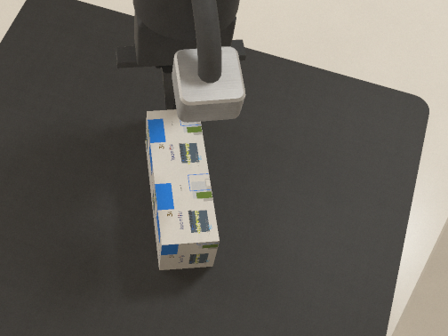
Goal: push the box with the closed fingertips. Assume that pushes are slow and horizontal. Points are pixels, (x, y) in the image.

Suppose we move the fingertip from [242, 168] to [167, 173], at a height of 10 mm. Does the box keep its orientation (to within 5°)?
No.
